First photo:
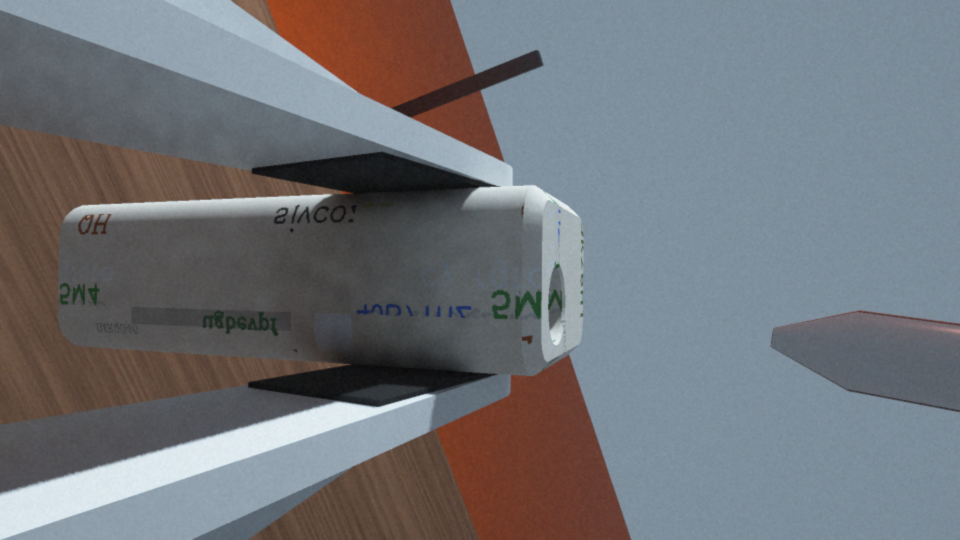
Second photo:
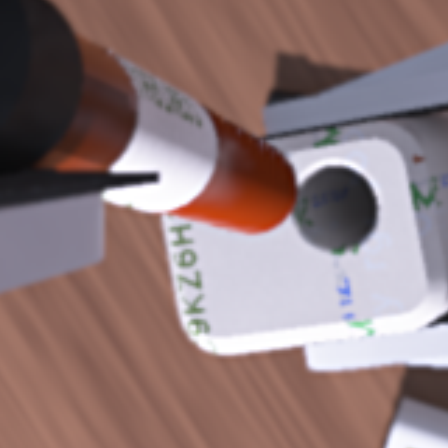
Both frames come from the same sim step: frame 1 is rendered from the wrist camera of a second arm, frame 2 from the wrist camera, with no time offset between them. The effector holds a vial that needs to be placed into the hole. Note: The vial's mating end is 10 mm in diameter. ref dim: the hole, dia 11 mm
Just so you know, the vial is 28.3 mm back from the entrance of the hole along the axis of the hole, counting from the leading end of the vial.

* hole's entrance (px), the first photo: (557, 304)
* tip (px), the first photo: (771, 337)
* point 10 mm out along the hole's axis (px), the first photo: (627, 306)
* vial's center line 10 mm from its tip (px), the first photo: (863, 352)
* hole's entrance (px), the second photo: (335, 206)
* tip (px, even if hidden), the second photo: (266, 193)
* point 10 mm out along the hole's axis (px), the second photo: (312, 213)
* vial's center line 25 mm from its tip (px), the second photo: (219, 174)
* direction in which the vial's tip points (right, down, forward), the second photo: [0.30, 0.14, 0.94]
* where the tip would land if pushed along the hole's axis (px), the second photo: (336, 177)
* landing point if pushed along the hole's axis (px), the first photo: (555, 329)
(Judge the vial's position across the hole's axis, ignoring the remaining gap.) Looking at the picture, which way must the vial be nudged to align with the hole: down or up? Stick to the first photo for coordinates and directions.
Up
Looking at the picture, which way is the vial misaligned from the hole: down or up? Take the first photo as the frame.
Down
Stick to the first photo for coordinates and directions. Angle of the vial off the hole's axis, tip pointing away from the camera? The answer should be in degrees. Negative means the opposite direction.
8
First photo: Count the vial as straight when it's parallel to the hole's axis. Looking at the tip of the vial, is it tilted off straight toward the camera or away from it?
Away
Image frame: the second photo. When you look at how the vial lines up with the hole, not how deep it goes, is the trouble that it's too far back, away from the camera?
No
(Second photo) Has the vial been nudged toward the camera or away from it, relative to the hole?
Toward it
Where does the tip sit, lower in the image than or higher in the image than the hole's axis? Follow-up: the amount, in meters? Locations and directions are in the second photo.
higher, 0.0035 m
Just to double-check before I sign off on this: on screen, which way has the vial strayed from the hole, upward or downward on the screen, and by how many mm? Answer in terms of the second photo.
Upward, 3.5 mm
